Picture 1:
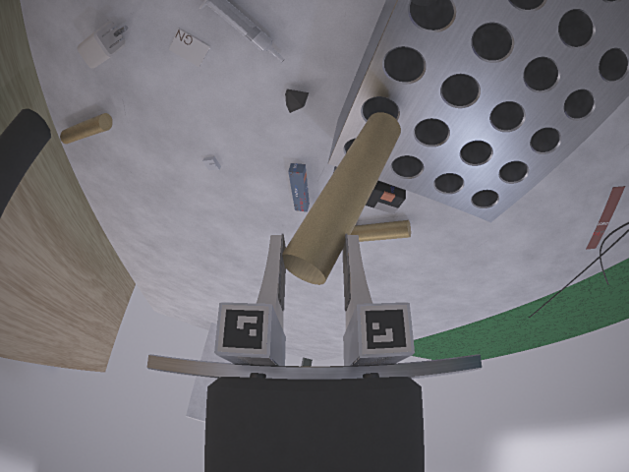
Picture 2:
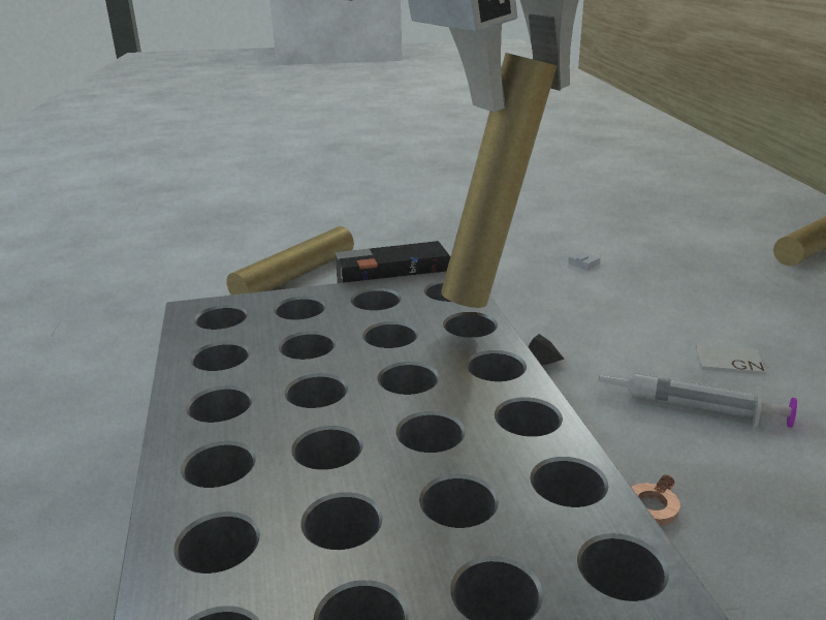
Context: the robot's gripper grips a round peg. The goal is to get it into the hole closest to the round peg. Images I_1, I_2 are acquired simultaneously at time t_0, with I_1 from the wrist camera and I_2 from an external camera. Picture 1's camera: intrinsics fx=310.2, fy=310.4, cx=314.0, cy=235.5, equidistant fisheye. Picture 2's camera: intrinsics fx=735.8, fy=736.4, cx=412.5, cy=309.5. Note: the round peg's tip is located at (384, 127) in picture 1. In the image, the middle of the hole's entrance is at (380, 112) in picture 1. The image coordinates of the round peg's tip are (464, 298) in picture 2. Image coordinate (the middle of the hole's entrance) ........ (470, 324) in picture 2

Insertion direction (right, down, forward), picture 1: [0.19, -0.84, 0.50]
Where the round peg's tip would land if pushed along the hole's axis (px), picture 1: (384, 114)
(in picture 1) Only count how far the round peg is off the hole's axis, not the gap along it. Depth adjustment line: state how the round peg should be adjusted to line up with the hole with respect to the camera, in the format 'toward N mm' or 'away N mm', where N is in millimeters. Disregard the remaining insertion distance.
toward 1.0 mm
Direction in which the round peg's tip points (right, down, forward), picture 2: [-0.23, 0.91, 0.34]
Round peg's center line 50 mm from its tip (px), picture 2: (495, 186)
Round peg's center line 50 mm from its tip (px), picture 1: (352, 183)
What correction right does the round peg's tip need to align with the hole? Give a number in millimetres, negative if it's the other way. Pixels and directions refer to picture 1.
-2.7
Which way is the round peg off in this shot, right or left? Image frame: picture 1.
It's off to the right.
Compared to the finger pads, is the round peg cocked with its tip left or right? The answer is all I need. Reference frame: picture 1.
Right
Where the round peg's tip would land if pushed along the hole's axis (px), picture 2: (463, 325)
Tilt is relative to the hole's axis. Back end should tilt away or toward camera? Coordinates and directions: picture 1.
away
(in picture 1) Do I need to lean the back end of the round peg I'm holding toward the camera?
No.
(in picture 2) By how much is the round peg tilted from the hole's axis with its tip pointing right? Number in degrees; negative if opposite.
-14
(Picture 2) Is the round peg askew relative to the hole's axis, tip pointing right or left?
Left
